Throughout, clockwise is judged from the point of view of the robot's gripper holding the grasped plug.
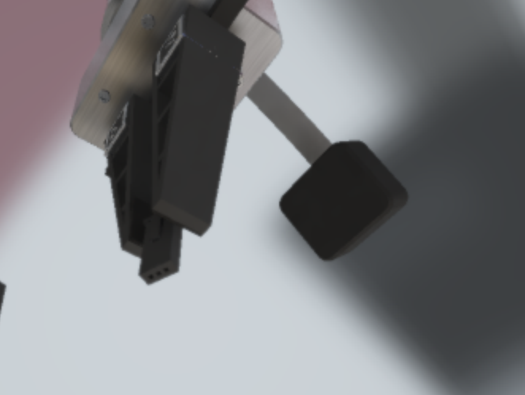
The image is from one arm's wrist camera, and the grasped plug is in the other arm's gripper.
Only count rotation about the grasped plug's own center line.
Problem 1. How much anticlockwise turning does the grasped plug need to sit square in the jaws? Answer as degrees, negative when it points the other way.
-23
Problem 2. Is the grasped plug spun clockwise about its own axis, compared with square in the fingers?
No
